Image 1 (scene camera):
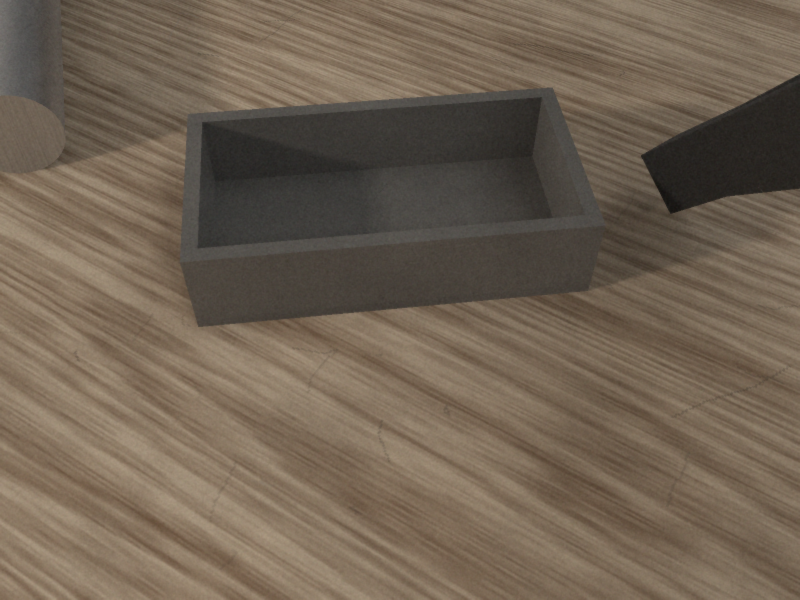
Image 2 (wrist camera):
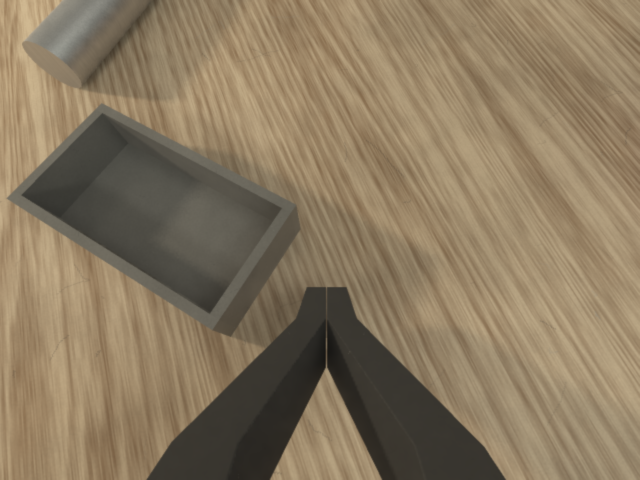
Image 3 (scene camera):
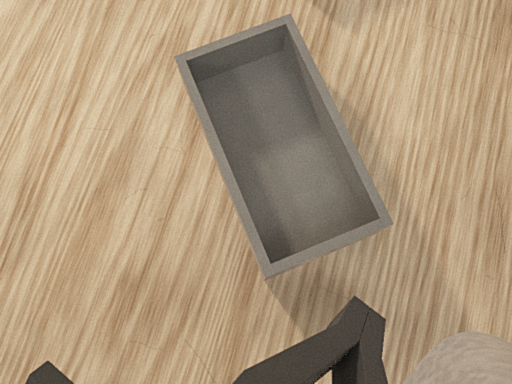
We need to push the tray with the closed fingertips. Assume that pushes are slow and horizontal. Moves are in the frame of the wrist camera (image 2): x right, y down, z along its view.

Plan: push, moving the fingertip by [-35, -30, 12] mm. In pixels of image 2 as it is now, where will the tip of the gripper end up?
[240, 229]

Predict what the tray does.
It slides, and turns counterclockwise by about 10° (seen from above).

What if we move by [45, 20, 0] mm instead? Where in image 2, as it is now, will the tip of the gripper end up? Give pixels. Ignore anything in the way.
[444, 362]
